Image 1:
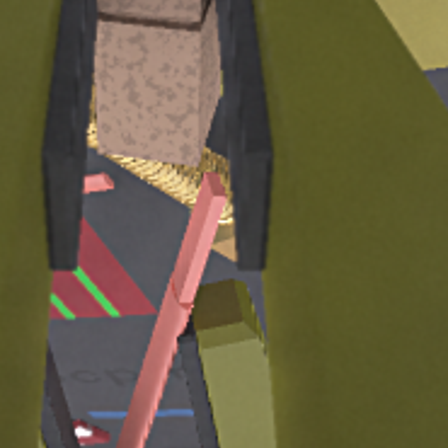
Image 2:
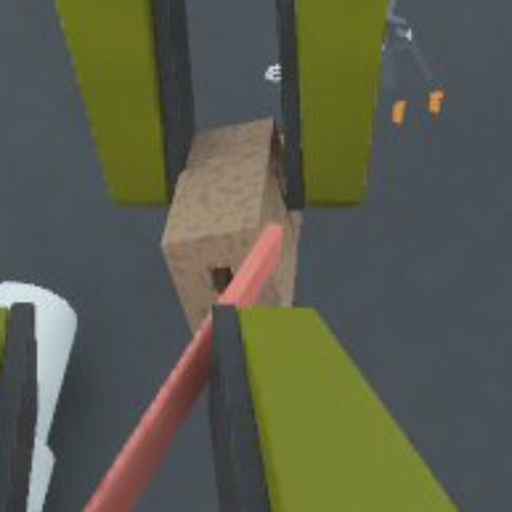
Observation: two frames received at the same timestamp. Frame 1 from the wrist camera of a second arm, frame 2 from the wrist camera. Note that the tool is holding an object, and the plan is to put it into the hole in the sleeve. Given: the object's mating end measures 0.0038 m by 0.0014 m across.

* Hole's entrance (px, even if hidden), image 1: (161, 122)
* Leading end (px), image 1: (215, 184)
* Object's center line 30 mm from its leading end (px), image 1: (146, 397)
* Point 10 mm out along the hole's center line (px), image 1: (161, 201)
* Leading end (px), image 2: (274, 240)
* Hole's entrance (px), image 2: (226, 288)
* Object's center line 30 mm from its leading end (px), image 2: (152, 437)
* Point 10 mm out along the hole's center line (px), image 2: (214, 350)
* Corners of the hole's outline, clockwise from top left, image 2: (210, 271), (229, 267), (241, 304), (222, 307)
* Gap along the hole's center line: 2.2 mm
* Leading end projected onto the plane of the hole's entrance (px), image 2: (276, 228)
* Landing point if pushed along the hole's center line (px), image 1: (216, 165)

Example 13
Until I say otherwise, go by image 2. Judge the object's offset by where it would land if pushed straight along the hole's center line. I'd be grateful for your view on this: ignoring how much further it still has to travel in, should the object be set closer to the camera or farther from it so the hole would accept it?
farther

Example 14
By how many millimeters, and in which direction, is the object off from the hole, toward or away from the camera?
7.5 mm toward the camera

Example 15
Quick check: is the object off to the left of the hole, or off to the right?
It's off to the right.

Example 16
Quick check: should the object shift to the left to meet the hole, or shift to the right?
It should shift to the left.

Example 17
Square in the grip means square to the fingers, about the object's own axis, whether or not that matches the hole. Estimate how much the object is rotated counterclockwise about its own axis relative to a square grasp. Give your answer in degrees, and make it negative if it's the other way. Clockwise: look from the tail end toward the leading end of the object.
-4

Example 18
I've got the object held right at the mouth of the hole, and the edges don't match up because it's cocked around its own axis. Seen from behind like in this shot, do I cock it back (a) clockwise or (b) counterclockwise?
b

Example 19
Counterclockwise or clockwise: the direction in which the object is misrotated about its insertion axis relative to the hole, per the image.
clockwise
